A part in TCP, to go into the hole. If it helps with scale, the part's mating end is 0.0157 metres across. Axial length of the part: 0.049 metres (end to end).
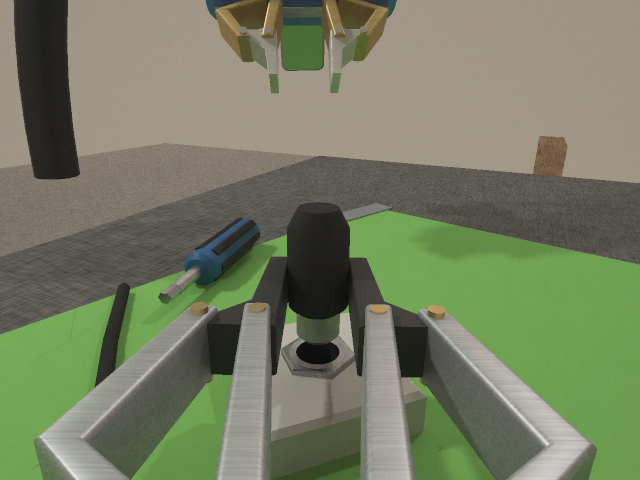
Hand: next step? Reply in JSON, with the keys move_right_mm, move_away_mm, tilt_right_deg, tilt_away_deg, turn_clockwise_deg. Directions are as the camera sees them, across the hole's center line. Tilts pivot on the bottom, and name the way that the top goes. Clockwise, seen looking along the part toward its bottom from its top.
{"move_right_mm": 0.0, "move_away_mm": 0.0, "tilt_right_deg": 0, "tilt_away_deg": 0, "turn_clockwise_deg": 0}
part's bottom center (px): [318, 336]
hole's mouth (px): [317, 351]
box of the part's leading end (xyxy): [303, 328, 333, 345]
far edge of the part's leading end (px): [318, 328]
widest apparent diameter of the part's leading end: 30 px
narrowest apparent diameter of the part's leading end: 16 px
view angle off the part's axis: 58°
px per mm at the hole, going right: 2.7
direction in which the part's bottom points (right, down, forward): [0.00, 0.94, 0.34]
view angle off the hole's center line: 56°
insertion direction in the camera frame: [-0.01, 0.94, 0.34]
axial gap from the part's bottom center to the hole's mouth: 6 mm
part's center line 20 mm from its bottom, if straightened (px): [318, 287]
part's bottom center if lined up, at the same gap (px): [317, 336]
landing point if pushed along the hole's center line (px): [317, 351]
